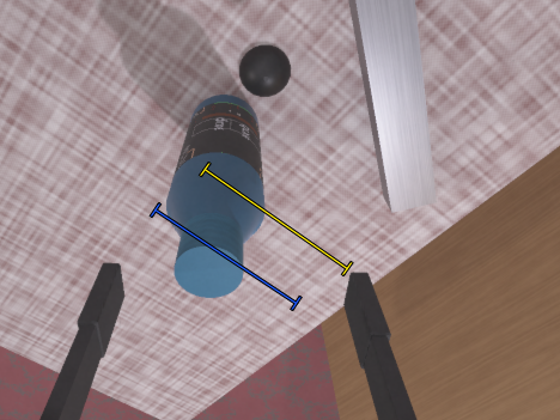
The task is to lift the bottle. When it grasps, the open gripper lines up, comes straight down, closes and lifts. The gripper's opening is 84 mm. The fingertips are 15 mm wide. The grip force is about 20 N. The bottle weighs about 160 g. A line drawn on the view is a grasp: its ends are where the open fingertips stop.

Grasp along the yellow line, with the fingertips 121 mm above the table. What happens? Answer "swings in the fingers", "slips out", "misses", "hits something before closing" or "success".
misses
